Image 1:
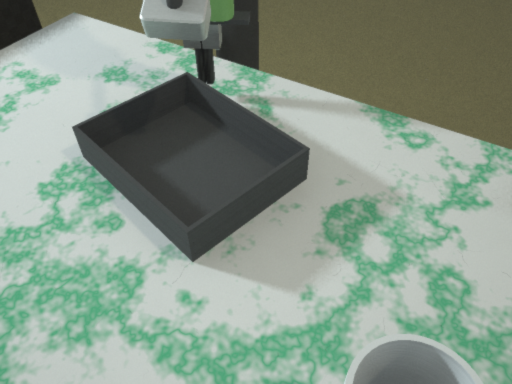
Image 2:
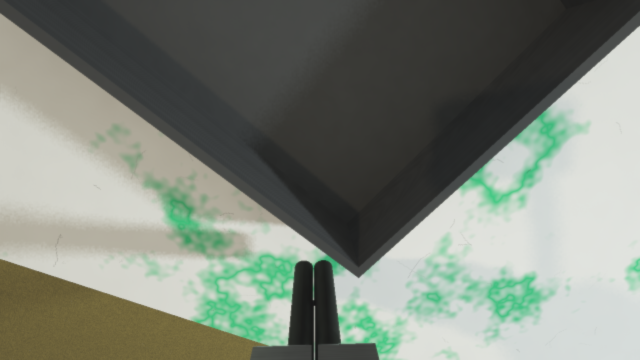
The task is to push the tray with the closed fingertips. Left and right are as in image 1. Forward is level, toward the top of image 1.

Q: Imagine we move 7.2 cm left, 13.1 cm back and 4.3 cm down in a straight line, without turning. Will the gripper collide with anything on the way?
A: Yes
